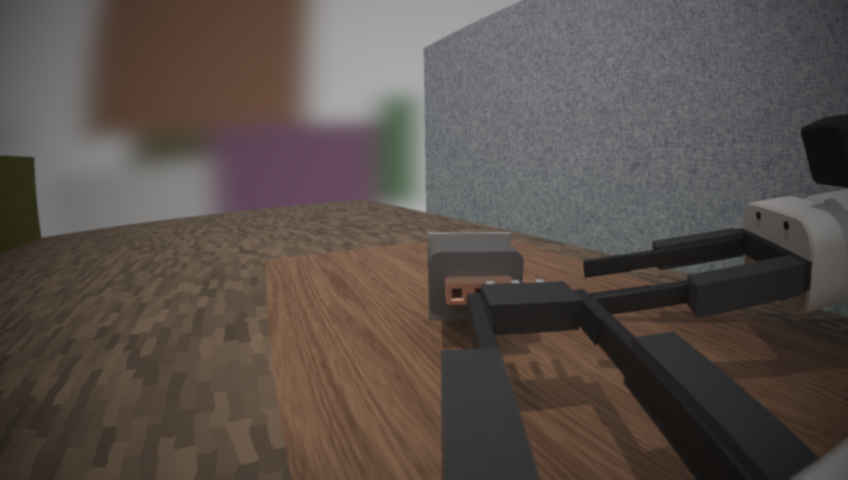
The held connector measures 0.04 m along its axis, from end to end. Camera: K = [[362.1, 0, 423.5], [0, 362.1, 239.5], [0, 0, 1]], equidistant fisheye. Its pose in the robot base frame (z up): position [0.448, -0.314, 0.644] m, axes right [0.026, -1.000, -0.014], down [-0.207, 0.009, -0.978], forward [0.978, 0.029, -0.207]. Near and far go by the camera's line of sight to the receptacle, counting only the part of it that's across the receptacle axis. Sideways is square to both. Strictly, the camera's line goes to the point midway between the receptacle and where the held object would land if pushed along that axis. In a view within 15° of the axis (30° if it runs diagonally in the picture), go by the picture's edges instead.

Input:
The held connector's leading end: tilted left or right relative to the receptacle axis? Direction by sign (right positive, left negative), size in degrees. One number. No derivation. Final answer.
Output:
0
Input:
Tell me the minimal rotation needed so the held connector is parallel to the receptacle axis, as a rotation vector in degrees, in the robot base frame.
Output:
[0, 0, 0]
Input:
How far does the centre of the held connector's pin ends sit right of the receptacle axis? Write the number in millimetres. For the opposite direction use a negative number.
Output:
16.9
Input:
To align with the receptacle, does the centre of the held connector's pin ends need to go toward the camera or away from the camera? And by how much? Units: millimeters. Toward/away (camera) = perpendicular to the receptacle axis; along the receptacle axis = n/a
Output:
0.9 mm away
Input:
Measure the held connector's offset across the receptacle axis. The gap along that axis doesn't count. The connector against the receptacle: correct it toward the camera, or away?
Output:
away
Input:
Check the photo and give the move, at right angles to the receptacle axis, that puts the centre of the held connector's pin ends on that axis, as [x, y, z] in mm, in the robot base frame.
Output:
[0.0, 14.6, -8.4]
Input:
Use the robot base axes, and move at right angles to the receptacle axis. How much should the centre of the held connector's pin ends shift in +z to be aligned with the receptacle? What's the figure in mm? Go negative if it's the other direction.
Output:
-8.4
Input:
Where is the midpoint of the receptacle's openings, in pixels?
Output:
[480, 293]
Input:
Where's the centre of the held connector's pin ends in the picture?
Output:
[514, 283]
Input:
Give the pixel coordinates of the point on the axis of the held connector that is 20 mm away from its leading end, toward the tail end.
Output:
[524, 298]
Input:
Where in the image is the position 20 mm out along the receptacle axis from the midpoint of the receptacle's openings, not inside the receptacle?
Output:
[486, 309]
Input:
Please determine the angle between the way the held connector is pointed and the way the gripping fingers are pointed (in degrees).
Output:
1
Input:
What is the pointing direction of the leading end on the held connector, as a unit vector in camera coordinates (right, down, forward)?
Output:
[0.02, -0.21, 0.98]
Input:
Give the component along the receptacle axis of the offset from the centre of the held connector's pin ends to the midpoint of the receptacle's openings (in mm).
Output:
10.0
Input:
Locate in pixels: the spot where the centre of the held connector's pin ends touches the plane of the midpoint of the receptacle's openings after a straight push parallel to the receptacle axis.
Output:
[510, 277]
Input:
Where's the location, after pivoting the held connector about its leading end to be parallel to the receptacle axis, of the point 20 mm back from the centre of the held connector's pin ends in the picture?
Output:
[523, 298]
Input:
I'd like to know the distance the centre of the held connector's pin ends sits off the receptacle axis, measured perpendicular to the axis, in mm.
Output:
16.9
